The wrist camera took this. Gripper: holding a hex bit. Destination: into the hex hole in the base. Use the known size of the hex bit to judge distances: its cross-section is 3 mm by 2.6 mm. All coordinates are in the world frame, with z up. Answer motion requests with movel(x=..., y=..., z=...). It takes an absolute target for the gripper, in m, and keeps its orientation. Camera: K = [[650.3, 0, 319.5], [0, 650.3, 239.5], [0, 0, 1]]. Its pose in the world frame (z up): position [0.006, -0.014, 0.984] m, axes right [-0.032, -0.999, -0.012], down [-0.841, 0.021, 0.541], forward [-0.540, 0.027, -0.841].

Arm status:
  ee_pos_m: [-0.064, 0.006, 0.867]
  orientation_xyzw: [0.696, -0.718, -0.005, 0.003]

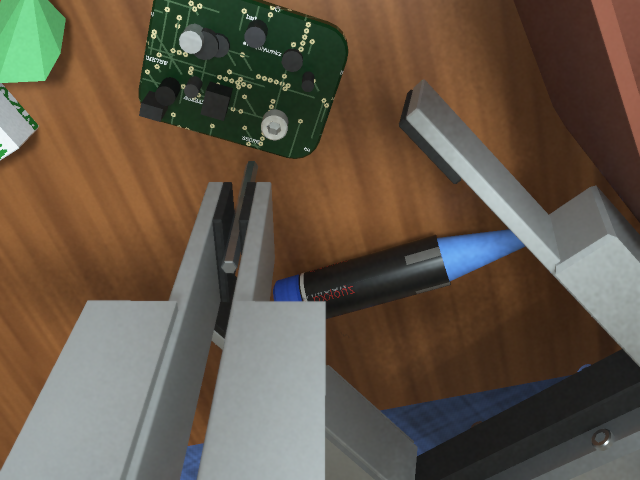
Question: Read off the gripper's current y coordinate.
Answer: 0.006 m
